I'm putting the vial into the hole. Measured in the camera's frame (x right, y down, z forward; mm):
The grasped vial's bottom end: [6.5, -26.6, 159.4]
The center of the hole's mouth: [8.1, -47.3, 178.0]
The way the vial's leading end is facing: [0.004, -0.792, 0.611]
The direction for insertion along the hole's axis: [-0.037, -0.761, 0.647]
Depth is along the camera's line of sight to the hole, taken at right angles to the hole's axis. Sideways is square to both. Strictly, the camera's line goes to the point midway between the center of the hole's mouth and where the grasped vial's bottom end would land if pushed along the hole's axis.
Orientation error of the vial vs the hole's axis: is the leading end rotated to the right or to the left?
right
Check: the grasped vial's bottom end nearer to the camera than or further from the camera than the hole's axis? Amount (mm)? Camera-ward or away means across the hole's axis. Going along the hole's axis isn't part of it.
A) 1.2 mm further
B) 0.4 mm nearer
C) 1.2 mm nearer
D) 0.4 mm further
C
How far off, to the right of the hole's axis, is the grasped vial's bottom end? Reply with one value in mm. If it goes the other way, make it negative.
-2.4
